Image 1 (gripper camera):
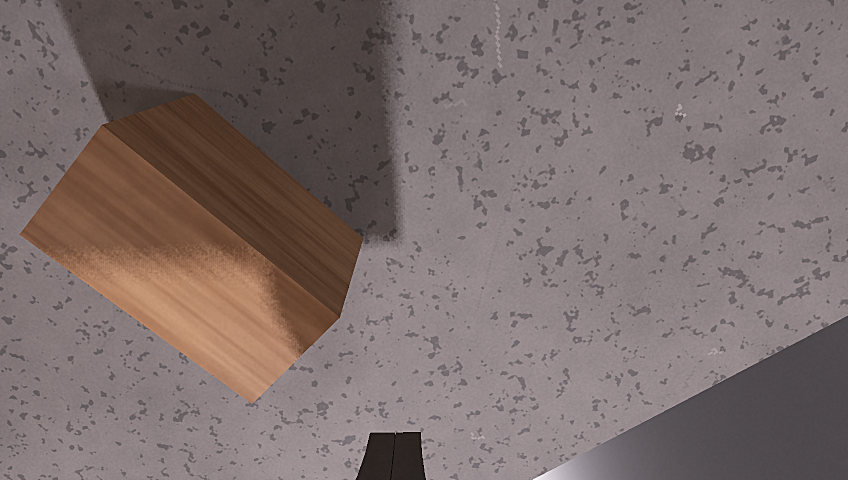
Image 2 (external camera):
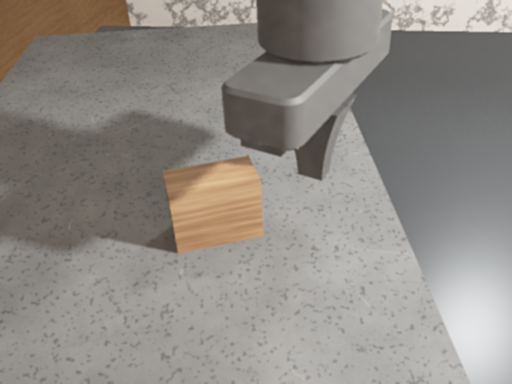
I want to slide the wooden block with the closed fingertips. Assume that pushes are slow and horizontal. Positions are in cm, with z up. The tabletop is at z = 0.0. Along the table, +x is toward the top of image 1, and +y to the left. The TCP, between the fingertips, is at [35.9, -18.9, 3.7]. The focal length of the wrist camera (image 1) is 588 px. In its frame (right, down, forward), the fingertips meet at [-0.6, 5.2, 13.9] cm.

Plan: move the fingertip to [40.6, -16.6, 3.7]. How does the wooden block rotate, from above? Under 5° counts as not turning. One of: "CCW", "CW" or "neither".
CCW
